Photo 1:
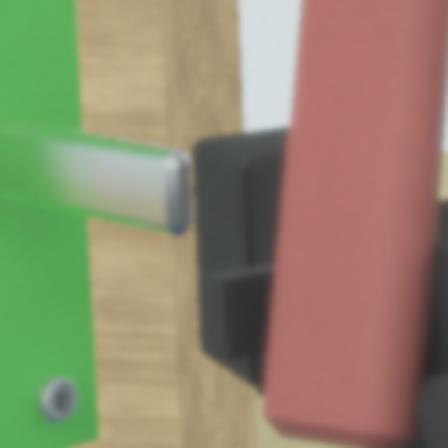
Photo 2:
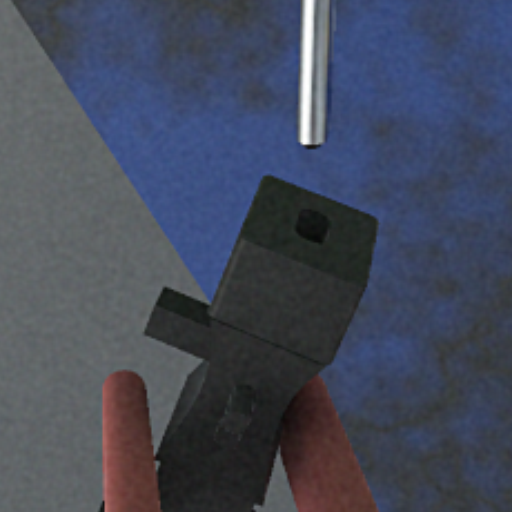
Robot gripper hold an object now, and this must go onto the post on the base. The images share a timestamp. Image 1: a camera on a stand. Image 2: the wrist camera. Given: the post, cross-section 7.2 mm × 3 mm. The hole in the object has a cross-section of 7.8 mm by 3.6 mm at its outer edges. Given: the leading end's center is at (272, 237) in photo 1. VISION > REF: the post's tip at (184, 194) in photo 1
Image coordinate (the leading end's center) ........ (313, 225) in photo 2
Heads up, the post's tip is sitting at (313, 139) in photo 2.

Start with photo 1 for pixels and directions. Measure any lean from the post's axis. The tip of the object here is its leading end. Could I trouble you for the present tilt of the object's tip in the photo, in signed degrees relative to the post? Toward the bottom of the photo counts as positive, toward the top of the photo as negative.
-7°
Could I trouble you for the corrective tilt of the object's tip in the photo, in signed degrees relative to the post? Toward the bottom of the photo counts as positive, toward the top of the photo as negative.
+7°
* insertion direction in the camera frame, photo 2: [-0.02, -0.95, -0.32]
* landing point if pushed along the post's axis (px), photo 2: (316, 133)
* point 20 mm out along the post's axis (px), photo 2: (308, 319)
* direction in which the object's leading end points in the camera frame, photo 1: [-0.40, -0.21, 0.89]
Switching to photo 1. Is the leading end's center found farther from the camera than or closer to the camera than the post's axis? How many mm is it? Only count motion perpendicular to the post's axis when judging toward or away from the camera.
farther, 0.7 mm
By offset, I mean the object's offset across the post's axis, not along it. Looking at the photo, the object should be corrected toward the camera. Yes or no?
Yes
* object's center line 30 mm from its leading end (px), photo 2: (218, 448)
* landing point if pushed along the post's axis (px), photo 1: (186, 218)
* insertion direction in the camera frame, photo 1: [-0.68, -0.14, 0.72]
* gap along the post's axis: 10.2 mm
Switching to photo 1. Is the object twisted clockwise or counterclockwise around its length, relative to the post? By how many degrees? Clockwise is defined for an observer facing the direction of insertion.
0°
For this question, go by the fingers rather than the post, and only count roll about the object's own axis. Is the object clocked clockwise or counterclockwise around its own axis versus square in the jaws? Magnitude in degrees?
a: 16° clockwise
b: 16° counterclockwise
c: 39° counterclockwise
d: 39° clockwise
b
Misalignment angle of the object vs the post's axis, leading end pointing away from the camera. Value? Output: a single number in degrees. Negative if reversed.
18
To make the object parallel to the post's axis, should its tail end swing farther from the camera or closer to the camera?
farther
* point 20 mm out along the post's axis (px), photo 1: (361, 231)
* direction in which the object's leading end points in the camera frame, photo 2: [0.29, -0.87, -0.40]
